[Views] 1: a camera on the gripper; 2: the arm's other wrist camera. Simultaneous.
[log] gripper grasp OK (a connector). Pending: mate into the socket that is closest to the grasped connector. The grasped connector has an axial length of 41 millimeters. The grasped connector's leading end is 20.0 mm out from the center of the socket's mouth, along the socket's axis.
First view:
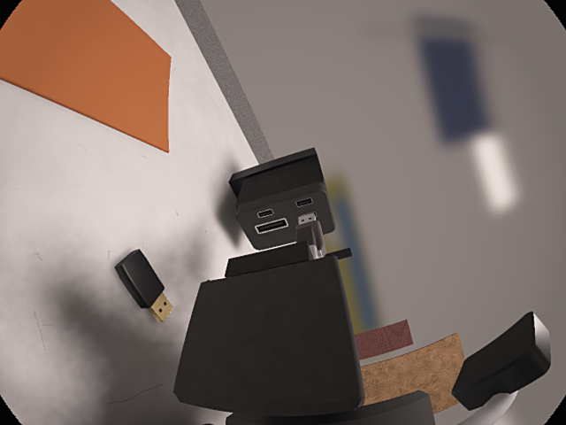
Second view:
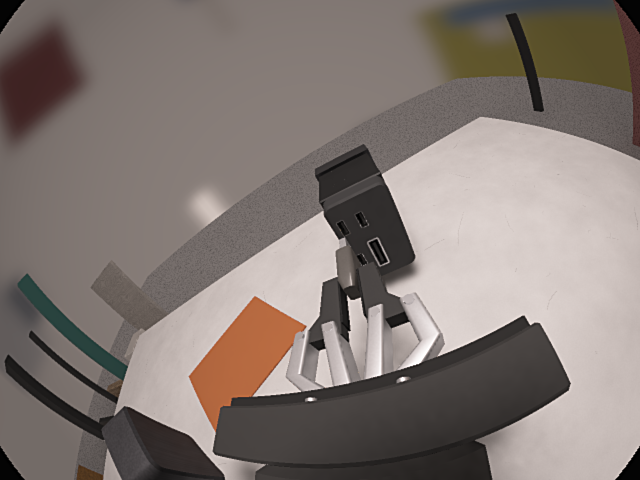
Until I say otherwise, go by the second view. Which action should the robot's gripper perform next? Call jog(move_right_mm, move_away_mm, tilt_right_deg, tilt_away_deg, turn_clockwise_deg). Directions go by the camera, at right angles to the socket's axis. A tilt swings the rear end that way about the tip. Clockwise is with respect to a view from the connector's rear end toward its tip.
jog(0.0, 0.1, 0, 0, 0)

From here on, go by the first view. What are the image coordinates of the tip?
(306, 217)

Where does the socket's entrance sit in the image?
(304, 202)

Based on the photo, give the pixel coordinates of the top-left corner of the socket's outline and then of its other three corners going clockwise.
(296, 202), (310, 197), (312, 202), (297, 206)

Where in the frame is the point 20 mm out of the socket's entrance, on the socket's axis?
(306, 217)

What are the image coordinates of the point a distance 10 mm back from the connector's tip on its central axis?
(307, 225)

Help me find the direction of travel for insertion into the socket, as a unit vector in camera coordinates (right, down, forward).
[0.00, -0.58, 0.82]

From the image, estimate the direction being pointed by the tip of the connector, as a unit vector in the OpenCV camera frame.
[0.00, -0.58, 0.82]

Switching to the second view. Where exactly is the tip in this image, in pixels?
(345, 245)

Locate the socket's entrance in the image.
(343, 228)

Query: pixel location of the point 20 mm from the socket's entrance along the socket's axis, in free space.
(345, 245)

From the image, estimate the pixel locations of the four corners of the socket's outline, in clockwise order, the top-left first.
(336, 223), (342, 220), (350, 233), (344, 236)

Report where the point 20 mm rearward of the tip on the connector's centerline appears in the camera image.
(348, 265)

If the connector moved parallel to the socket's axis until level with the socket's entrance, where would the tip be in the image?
(343, 228)

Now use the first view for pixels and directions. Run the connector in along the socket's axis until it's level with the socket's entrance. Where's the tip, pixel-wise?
(304, 202)

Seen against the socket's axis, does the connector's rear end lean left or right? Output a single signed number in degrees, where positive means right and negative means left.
0.1
